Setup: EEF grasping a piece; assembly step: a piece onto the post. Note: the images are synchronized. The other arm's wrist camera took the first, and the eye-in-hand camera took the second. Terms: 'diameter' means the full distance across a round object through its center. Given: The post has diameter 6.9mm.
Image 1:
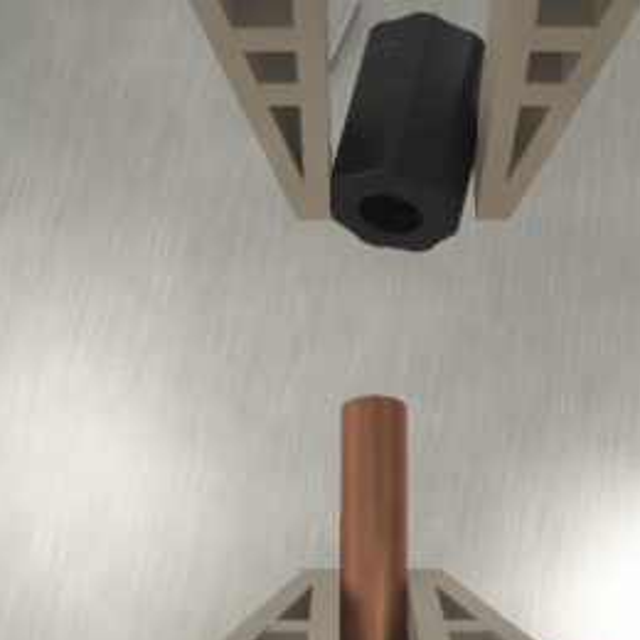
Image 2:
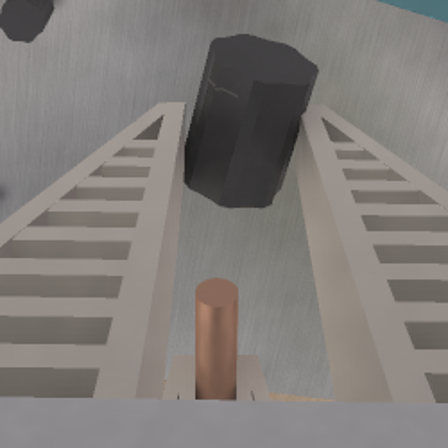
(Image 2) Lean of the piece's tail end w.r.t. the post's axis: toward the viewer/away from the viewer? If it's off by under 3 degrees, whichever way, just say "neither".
neither
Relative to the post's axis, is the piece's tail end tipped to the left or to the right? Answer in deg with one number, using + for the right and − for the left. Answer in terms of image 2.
+13
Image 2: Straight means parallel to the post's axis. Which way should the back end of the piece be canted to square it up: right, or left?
It should be canted left.
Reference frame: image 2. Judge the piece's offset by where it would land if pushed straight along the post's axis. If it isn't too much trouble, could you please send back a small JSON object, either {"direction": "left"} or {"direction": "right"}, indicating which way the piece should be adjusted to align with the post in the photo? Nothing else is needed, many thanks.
{"direction": "left"}
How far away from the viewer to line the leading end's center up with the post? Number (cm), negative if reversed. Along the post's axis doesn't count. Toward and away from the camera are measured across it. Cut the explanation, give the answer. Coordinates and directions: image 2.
+0.13
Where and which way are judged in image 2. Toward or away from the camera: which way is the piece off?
Toward the camera
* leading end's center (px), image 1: (390, 214)
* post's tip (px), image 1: (374, 408)
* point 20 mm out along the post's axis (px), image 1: (374, 238)
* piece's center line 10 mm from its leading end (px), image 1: (409, 136)
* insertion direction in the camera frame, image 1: [-0.01, 0.97, -0.24]
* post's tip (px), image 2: (217, 292)
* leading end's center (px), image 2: (229, 180)
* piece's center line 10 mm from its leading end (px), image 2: (246, 121)
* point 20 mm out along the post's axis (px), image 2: (218, 187)
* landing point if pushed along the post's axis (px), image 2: (227, 297)
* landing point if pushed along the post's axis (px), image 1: (390, 403)
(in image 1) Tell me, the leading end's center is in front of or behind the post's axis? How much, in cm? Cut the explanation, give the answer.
0.13 cm in front
